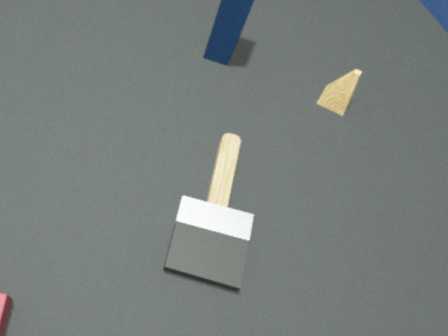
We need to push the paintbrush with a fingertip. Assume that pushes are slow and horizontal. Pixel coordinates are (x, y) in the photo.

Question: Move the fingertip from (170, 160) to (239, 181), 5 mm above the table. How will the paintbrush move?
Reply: It slides, and turns clockwise by about 25° (seen from above).
